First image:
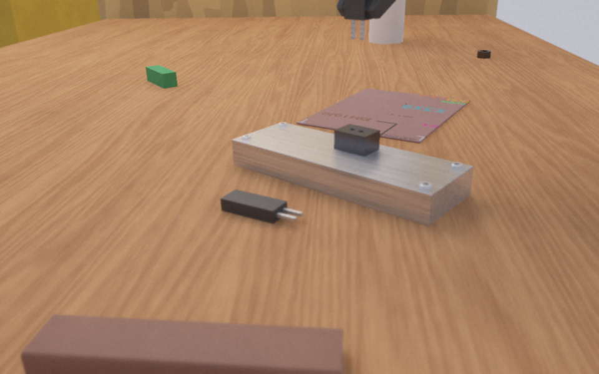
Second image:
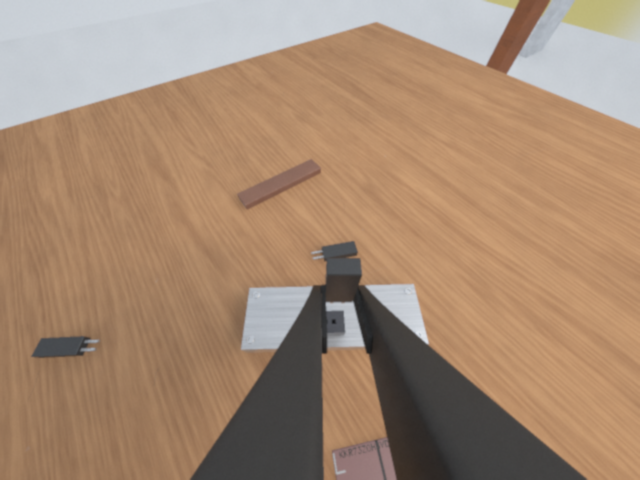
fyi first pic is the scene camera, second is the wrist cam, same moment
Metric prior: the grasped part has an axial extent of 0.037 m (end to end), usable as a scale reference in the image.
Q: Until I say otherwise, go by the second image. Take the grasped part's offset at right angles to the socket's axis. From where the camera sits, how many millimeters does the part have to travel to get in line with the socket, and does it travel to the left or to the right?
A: 1.8 mm, to the left
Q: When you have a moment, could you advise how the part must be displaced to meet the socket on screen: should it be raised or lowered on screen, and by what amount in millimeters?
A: Raised, 1.4 mm
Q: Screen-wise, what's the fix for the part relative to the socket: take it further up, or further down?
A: Take it further up on the screen.
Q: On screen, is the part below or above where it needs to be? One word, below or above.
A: below
